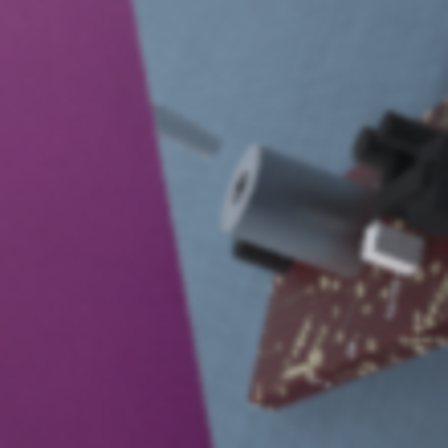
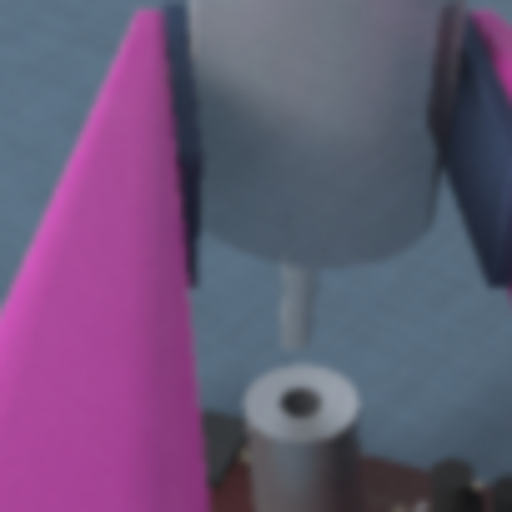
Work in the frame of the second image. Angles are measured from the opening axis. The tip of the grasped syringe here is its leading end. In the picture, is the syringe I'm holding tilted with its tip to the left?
Yes
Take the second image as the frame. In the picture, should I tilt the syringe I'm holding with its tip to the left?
No
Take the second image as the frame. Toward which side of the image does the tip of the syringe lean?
Left
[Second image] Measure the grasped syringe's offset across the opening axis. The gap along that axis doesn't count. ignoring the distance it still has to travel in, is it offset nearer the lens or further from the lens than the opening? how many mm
further from the lens, 5.0 mm
